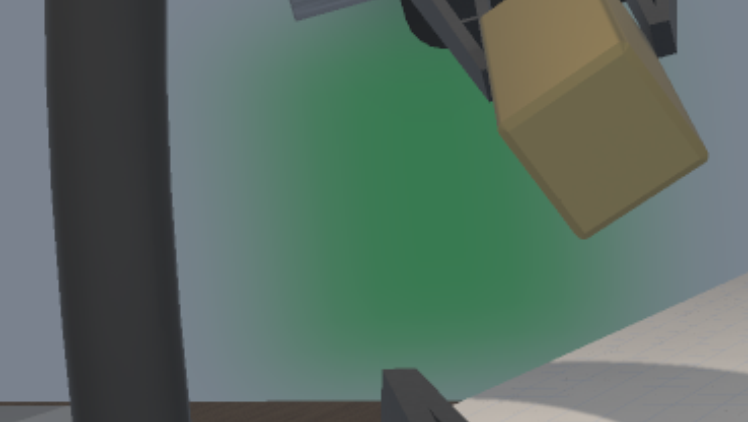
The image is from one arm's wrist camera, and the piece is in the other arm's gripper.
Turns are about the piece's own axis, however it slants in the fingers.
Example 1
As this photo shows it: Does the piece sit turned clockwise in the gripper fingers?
no

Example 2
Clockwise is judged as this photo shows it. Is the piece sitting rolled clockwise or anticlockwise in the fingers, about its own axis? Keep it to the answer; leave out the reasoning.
anticlockwise
